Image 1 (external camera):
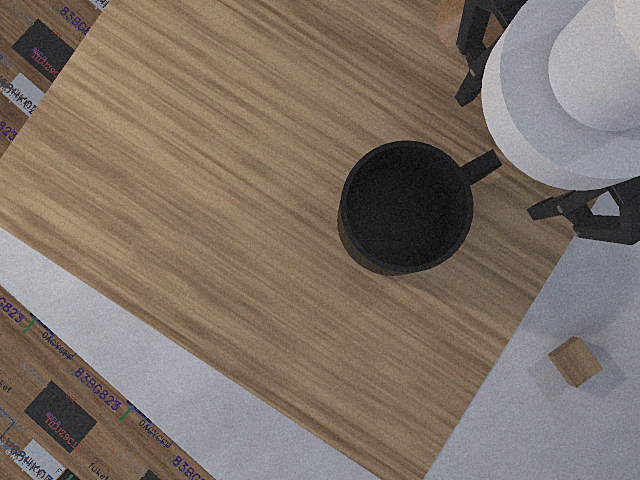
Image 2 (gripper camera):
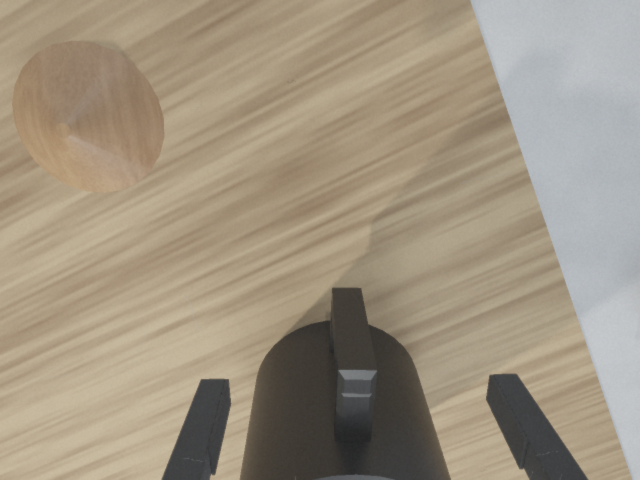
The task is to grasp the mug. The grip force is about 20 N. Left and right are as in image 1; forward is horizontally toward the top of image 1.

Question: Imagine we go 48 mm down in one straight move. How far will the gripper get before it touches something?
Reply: All the way
